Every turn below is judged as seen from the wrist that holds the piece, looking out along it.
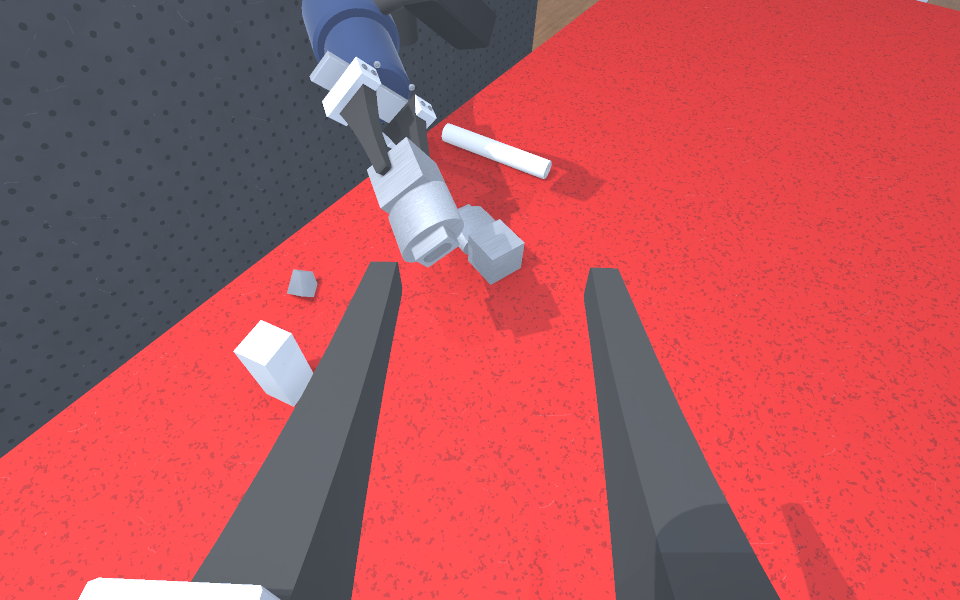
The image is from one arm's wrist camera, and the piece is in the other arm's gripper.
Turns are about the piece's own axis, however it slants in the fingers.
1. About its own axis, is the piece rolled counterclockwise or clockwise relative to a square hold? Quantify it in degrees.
11° counterclockwise
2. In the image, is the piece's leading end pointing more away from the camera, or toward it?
Toward
